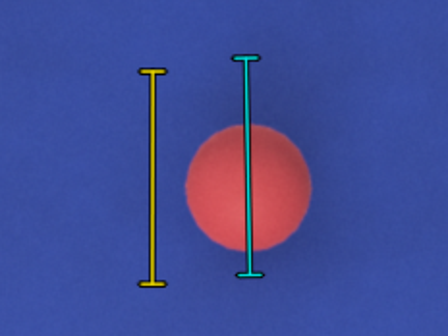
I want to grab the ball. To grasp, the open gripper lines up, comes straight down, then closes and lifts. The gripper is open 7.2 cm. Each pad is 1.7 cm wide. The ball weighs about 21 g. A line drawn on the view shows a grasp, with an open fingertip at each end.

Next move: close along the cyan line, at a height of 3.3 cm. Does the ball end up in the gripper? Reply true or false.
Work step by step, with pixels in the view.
Open fingertips: (245, 58) and (249, 275)
Way in: clear.
The fingers overlap it by 0.7 cm from their tips.
They meet a corner or a slope.
That's too steep for friction to hold.
Answer: false
